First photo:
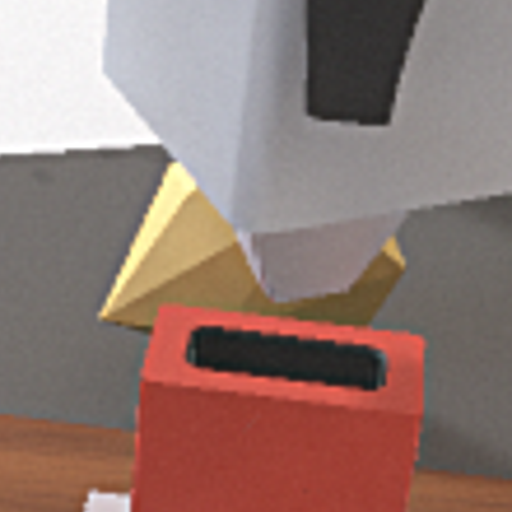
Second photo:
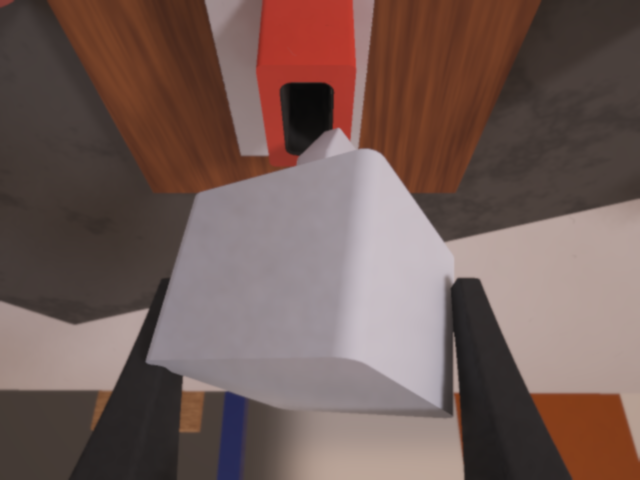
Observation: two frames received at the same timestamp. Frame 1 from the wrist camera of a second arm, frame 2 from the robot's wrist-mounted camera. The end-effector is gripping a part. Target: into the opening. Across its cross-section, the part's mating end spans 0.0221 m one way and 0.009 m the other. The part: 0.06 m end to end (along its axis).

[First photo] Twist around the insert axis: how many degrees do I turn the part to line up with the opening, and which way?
31.1°, clockwise
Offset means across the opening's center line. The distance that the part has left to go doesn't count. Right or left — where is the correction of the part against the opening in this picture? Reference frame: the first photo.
Left
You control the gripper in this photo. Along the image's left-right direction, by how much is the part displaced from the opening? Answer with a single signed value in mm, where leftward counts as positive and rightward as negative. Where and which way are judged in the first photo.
-1.1 mm
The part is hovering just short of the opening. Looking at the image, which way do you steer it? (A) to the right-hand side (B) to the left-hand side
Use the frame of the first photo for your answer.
B
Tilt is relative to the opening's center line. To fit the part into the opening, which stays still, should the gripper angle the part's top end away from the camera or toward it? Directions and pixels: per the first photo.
Angle the top end 7.5 degrees away from the camera.
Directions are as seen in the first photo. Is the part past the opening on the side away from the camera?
Yes
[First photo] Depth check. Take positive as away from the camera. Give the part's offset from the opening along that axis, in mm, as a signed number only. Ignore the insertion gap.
+8.5
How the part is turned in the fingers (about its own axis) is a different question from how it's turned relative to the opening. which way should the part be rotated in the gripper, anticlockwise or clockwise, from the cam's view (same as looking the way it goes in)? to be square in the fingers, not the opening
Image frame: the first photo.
clockwise
